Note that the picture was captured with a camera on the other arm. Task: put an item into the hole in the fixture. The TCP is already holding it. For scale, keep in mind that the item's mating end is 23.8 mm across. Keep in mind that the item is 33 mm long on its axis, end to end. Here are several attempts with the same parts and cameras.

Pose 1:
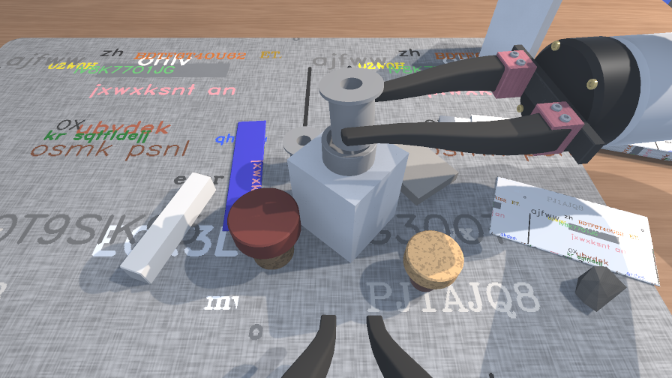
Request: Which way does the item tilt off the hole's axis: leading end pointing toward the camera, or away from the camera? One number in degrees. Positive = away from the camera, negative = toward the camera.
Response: -4

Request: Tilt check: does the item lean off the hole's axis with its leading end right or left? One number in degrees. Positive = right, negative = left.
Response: 4

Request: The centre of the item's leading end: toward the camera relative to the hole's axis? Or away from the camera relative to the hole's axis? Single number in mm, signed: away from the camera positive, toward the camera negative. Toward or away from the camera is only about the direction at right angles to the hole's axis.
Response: -1.1
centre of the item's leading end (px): (353, 137)
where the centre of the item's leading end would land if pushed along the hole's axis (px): (352, 139)
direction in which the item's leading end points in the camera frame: [0.06, 0.68, 0.73]

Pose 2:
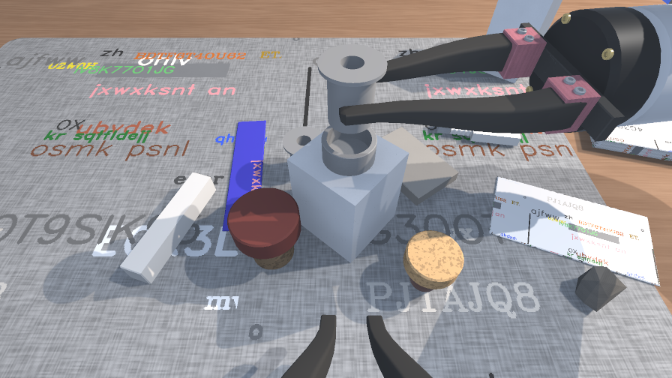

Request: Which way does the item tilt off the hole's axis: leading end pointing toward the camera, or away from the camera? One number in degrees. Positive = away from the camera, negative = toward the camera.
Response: 0

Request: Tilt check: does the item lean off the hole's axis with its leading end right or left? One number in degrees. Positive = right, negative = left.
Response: 0

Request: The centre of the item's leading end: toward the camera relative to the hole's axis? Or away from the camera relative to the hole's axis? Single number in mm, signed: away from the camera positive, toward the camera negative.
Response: 0.0
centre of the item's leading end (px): (350, 118)
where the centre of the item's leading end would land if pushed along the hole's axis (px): (349, 138)
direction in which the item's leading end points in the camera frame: [0.00, 0.62, 0.78]

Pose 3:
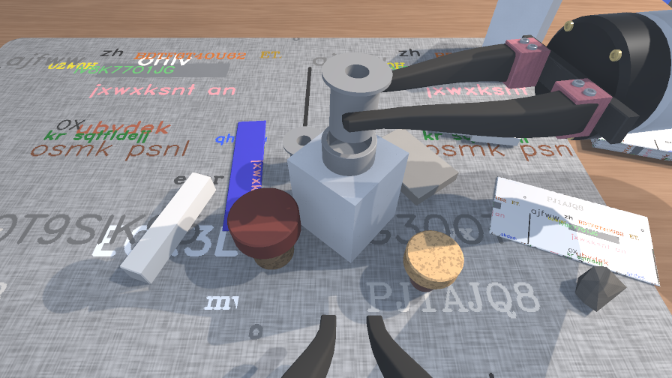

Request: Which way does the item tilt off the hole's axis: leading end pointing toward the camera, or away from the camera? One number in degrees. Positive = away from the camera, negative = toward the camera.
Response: -1

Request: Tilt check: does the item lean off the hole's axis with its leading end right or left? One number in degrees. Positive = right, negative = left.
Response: -2

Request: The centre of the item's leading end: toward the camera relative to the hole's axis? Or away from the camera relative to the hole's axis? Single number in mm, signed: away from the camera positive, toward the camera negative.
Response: -5.8
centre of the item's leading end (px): (351, 127)
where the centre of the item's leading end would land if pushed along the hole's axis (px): (350, 145)
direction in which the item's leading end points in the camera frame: [-0.04, 0.63, 0.78]

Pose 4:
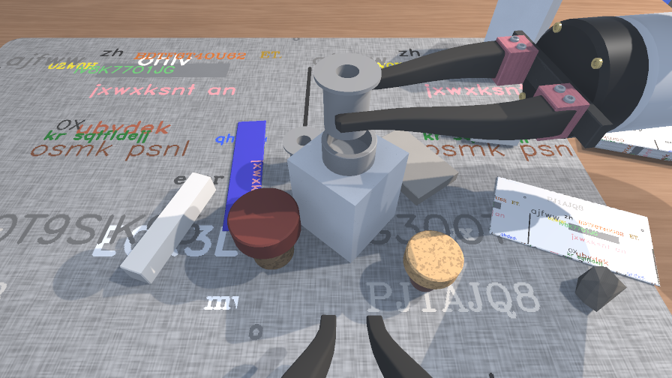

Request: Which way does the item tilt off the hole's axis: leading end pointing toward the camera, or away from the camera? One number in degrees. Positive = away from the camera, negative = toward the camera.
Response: 0

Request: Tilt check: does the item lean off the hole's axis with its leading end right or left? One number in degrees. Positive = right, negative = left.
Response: 0

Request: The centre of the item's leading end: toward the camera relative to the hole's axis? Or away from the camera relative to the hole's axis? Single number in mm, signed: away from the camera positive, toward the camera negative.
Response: 0.1
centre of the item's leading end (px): (345, 125)
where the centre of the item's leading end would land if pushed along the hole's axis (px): (345, 137)
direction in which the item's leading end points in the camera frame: [0.00, 0.62, 0.78]

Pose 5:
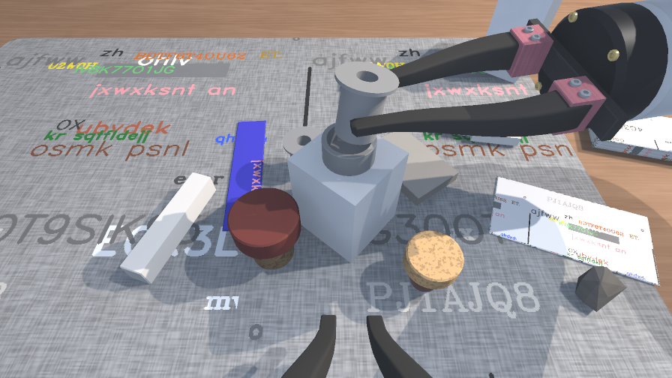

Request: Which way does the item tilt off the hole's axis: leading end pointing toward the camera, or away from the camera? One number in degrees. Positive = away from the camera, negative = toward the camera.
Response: -8

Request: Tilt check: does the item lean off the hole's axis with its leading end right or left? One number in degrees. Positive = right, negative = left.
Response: -7

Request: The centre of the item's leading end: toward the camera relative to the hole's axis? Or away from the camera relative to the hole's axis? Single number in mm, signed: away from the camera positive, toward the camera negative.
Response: 0.9
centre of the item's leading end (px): (355, 131)
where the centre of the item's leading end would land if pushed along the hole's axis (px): (355, 137)
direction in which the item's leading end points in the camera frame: [-0.13, 0.71, 0.69]

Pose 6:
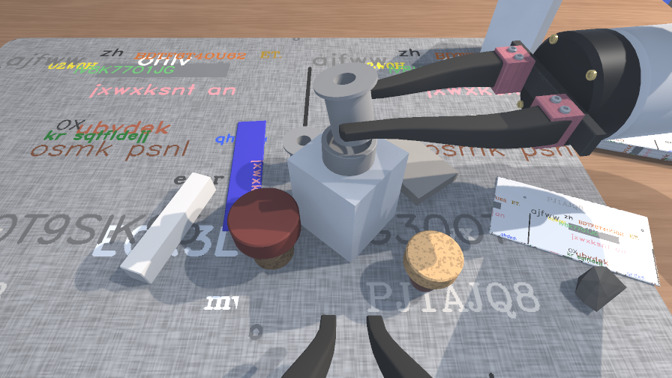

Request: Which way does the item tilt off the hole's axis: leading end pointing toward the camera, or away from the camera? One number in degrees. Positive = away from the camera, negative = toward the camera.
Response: -5

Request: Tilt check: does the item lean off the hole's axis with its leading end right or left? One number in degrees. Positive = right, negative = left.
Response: 10

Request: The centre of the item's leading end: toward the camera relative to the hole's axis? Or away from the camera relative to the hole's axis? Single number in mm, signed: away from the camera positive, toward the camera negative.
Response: 0.4
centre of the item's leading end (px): (353, 132)
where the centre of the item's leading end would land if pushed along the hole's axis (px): (353, 137)
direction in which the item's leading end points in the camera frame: [0.17, 0.68, 0.71]

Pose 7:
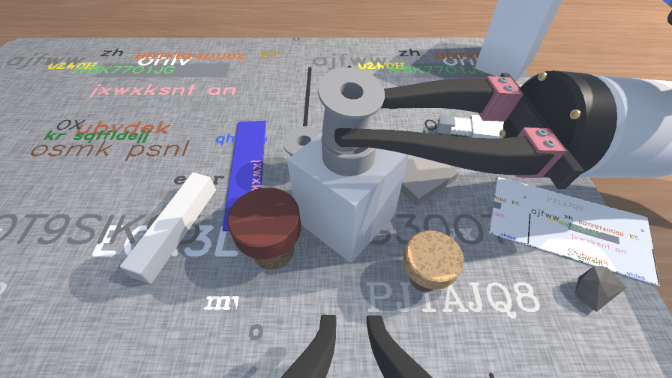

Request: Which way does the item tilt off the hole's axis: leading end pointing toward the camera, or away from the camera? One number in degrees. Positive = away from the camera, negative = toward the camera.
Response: 8

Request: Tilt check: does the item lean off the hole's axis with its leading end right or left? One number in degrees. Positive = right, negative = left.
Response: -7

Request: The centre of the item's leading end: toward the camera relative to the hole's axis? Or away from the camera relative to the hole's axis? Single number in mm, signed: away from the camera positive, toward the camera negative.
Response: -0.5
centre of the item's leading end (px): (343, 134)
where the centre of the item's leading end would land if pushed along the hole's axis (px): (343, 138)
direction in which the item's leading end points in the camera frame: [-0.11, 0.50, 0.86]

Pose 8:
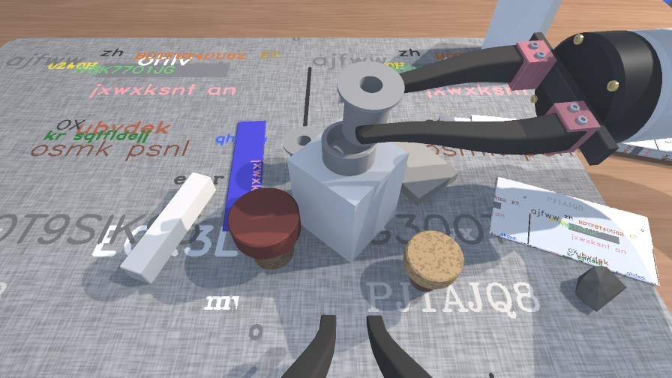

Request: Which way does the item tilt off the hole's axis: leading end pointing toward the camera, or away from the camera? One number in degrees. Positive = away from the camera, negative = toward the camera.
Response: 9

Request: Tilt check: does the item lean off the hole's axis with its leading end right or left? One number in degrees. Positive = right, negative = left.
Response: -3

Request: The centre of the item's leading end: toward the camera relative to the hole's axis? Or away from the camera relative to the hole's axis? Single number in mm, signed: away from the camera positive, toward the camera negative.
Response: 2.1
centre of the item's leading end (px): (363, 129)
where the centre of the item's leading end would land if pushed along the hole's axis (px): (362, 136)
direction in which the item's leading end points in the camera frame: [-0.04, 0.50, 0.87]
